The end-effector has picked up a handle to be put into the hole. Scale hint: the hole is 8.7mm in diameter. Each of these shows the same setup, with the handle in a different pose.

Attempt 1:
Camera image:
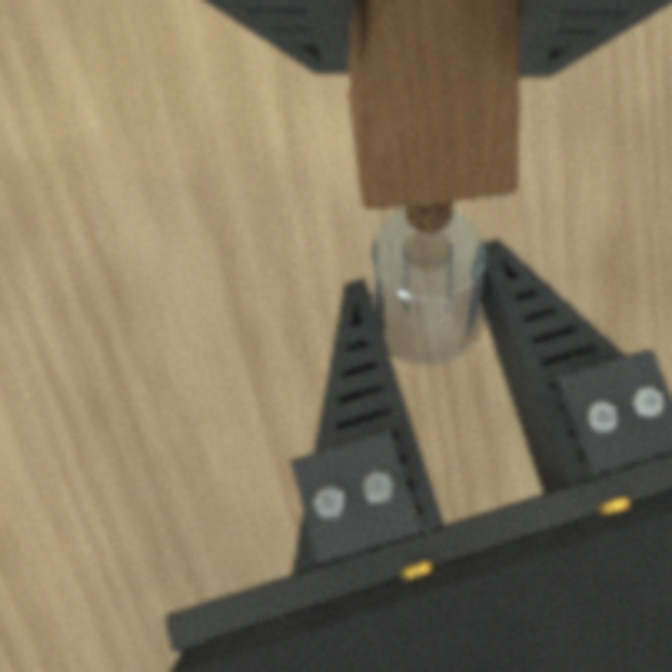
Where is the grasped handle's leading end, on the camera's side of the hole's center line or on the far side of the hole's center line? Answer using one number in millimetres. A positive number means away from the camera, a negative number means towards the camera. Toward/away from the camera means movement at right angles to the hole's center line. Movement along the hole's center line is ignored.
0.0

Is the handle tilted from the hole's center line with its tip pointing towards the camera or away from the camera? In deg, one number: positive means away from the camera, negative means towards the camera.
0

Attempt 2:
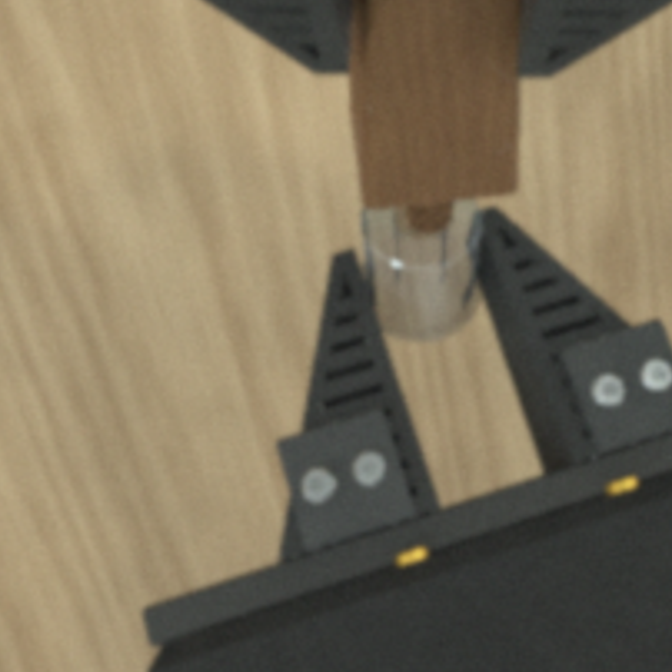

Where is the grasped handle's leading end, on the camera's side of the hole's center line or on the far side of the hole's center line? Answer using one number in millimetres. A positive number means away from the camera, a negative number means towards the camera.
0.3

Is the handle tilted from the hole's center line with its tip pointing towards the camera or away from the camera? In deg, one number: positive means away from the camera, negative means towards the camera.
0

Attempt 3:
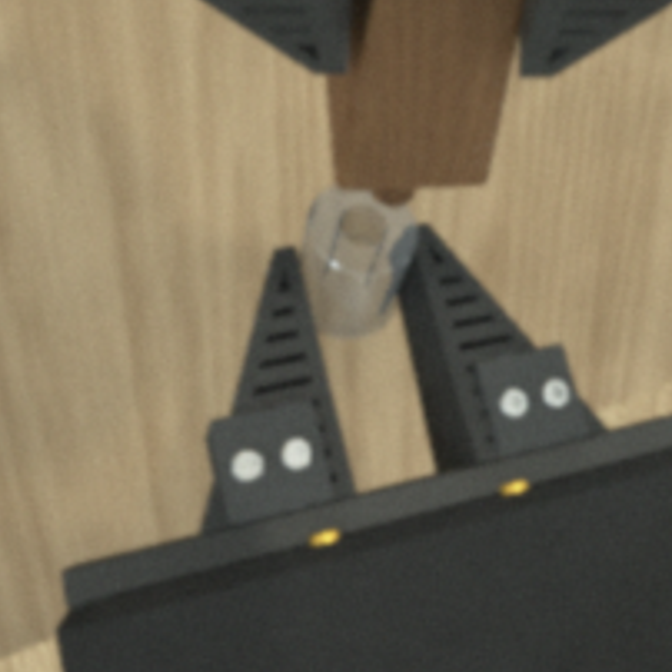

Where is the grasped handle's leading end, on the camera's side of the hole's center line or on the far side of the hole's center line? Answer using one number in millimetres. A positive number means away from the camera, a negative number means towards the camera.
1.3

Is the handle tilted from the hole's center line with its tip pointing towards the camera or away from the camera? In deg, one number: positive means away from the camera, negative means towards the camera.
6

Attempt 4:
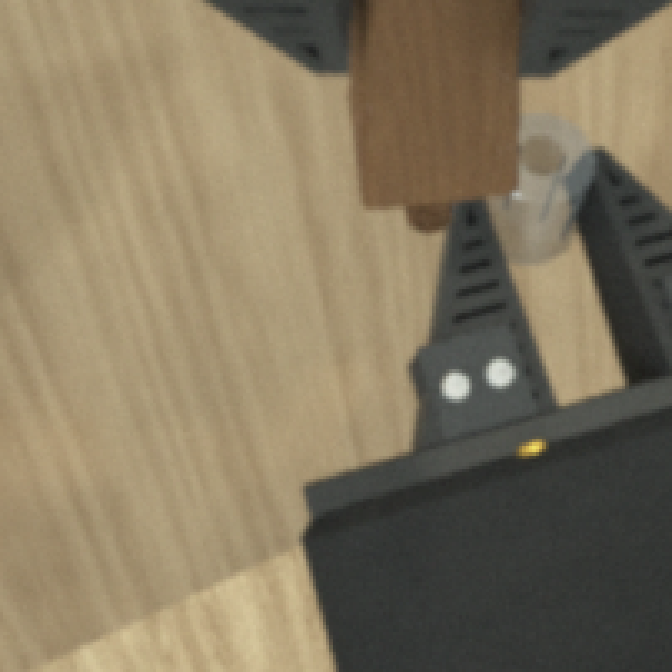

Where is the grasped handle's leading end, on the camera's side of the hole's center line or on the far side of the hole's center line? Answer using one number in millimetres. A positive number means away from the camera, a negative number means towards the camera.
-23.6

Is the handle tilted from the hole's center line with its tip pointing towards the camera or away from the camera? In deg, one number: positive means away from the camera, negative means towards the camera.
-5

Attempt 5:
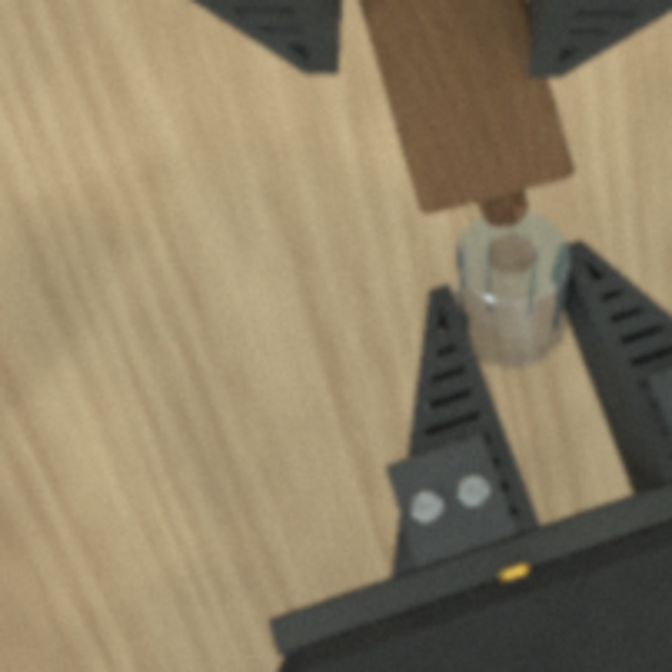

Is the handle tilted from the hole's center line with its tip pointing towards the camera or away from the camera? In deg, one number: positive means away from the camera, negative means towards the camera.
1

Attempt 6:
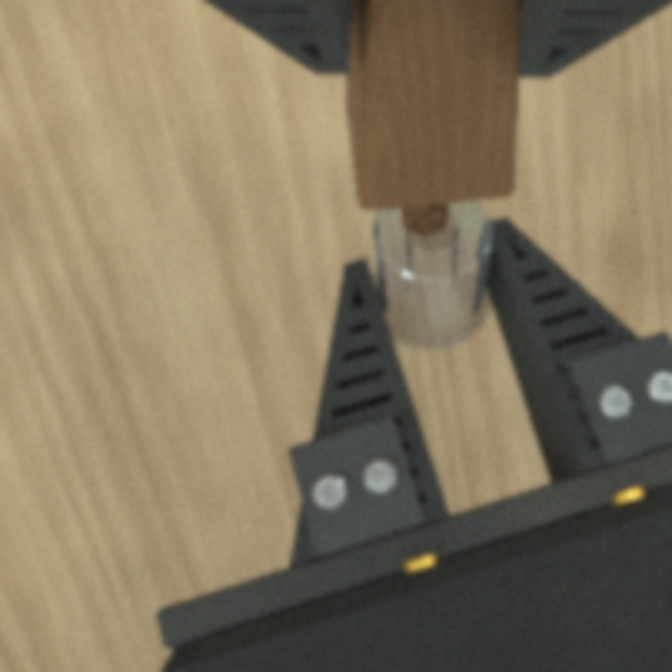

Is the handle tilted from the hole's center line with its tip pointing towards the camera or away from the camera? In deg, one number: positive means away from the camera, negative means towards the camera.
-1

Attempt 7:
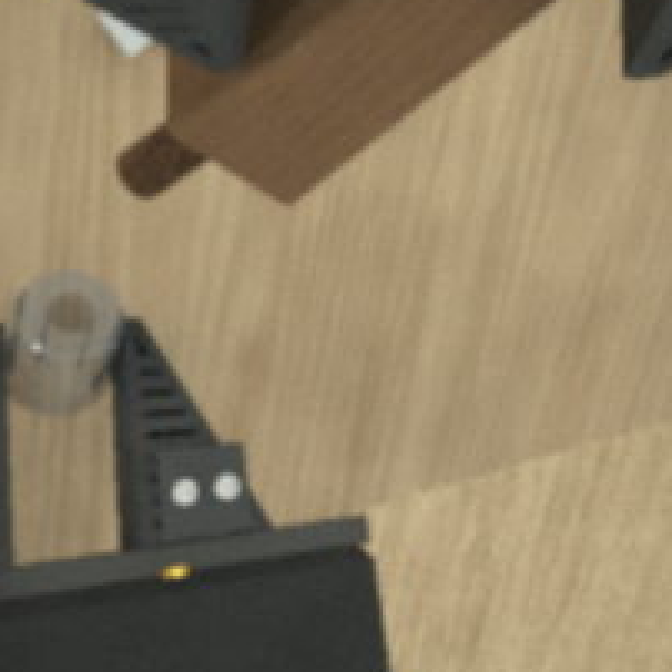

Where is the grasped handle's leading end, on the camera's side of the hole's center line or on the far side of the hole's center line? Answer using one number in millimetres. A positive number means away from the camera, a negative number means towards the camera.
-6.4

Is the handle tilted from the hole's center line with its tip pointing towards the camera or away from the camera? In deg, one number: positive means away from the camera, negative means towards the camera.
-7

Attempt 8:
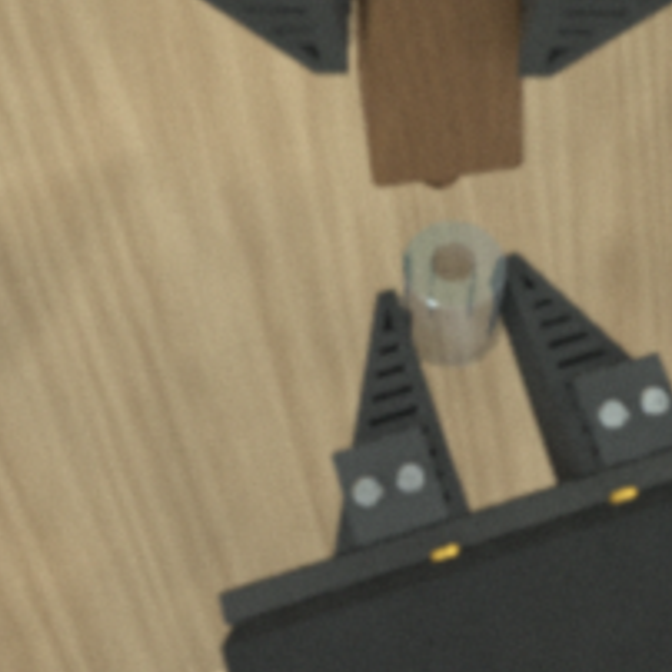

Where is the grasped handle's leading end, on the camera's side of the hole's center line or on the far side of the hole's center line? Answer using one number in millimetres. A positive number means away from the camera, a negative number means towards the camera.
2.0

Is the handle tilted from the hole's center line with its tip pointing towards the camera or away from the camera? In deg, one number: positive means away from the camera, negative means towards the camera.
11
